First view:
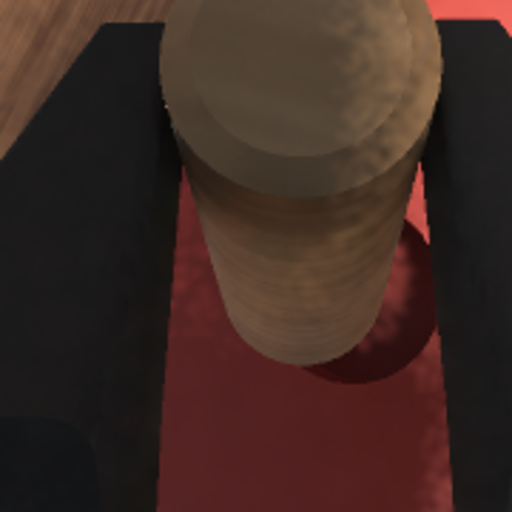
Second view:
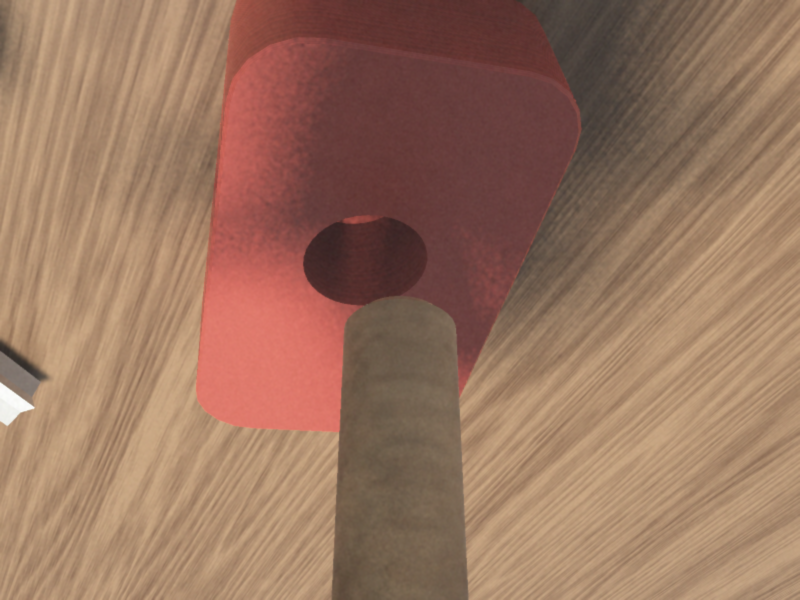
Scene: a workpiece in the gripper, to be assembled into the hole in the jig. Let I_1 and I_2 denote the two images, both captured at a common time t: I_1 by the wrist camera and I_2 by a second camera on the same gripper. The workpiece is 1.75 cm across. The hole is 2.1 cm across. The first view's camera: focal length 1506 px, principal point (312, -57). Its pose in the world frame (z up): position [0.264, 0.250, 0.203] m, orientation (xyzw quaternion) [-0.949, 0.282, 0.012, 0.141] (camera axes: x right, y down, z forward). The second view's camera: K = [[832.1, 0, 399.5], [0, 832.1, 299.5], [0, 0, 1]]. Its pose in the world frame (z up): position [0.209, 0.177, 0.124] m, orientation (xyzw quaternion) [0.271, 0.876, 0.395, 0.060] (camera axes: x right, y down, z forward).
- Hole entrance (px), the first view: (352, 290)
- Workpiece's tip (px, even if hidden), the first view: (302, 284)
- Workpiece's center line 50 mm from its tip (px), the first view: (301, 167)
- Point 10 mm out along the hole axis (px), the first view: (345, 287)
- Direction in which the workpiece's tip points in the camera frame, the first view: [0.00, 0.39, 0.92]
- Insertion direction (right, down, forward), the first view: [0.10, 0.26, 0.96]
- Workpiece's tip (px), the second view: (400, 321)
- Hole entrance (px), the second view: (365, 262)
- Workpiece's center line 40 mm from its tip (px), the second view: (400, 576)
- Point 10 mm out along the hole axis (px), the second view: (370, 306)
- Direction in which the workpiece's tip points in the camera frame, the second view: [0.00, -0.81, 0.58]
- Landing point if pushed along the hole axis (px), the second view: (391, 261)
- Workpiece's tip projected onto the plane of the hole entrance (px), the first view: (315, 289)
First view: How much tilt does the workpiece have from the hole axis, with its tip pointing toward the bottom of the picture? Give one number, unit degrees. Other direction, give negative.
8
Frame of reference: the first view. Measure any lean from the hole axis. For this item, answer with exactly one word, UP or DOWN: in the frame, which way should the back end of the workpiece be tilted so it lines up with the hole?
DOWN
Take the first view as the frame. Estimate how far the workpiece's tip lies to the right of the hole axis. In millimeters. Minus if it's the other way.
-4.3
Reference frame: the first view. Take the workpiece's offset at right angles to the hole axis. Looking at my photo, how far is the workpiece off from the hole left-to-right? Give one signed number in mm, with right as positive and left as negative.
-4.3 mm
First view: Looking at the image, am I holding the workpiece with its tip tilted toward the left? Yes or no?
Yes
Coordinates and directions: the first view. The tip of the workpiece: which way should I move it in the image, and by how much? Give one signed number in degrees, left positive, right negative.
-6°
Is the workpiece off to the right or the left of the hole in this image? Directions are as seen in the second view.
The right
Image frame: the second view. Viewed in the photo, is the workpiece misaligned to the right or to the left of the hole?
Right
